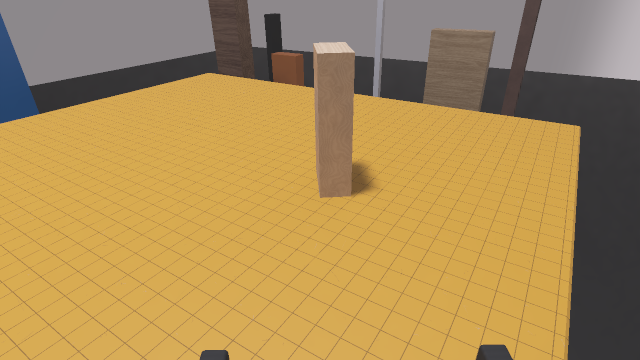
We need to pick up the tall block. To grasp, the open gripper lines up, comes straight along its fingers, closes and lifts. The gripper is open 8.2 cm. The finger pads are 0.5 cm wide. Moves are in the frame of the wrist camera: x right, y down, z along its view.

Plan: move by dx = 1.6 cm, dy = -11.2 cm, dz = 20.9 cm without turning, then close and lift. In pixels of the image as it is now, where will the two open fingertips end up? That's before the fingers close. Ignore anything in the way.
[304, 120] and [395, 118]

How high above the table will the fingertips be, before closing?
6.4 cm

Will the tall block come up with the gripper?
Yes
